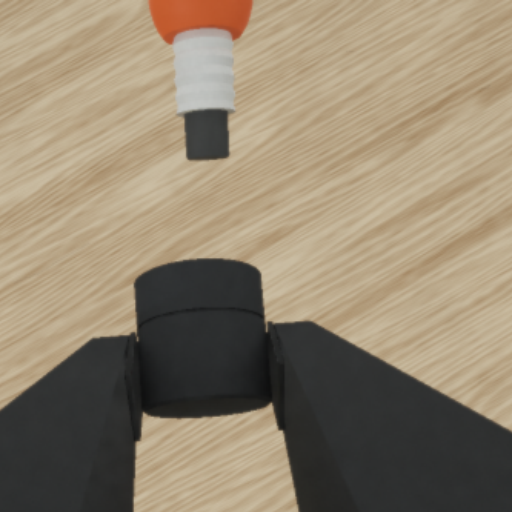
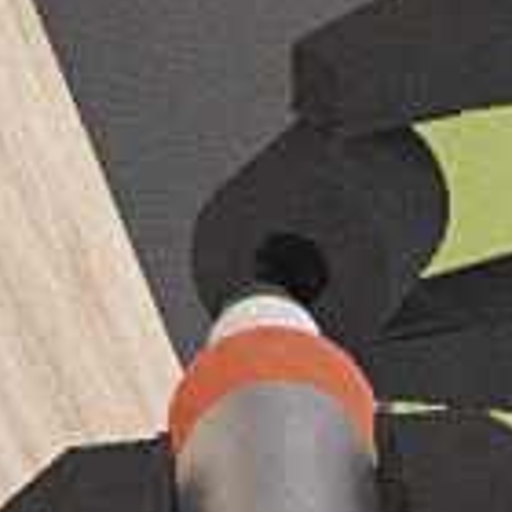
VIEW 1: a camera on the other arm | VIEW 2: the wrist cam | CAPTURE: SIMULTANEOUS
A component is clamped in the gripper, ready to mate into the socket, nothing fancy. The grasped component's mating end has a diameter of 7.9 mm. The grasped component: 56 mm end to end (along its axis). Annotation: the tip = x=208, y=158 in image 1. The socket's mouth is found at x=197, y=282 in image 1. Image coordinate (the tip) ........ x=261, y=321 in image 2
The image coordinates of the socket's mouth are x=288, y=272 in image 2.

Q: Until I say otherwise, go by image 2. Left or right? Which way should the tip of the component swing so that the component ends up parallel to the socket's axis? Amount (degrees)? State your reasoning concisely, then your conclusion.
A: Tip at x=261, y=321
30 mm back along its center line: x=274, y=456
If it were straight, that would be at x=132, y=463
The difference has a component of 133.8 px right
At about 11.35 px/mm, that's 133.8 / 11.35 = 11.8 mm
Its tail end leans asin(11.8 / 30) = 23° that way, so its tip points left
Final answer: Right, 23°
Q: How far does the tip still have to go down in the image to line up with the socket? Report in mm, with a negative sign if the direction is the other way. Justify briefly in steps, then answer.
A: Tip at x=261, y=321, socket at x=288, y=272
Gap along the axis ≈ 21.3 mm
Pushed straight in, it lands at x=332, y=243
Its miss has a component of 35.3 px up in the image
Scale that way ≈ 8.7 px/mm
Offset = 35.3 / 8.7 = 4.1 mm
Final answer: 4.1
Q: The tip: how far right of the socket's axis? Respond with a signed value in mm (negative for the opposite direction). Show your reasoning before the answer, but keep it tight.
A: Tip at x=261, y=321, socket at x=288, y=272
Gap along the axis ≈ 21.3 mm
Pushed straight in, it lands at x=332, y=243
Its miss has a component of 43.6 px right
Scale that way ≈ 8.72 px/mm
Offset = 43.6 / 8.72 = 5.0 mm
Final answer: 5.0
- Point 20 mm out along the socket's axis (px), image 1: x=189, y=180
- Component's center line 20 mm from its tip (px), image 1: x=202, y=35
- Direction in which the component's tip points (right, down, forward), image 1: [0.05, 0.96, 0.28]
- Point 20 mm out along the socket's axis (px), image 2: x=219, y=345
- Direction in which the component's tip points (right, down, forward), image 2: [-0.03, -0.53, 0.85]
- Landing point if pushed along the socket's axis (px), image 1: x=217, y=270
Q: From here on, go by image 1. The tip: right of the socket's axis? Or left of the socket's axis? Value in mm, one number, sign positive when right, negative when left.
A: 3.7
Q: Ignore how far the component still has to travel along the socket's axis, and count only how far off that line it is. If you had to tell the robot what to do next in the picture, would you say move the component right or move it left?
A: I'd say move it left.
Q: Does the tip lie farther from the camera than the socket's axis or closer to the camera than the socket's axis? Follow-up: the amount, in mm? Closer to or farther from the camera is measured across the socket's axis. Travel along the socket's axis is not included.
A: Closer, 5.3 mm
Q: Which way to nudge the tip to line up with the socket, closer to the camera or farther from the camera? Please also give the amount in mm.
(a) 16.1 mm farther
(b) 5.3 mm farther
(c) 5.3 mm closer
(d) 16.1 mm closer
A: b
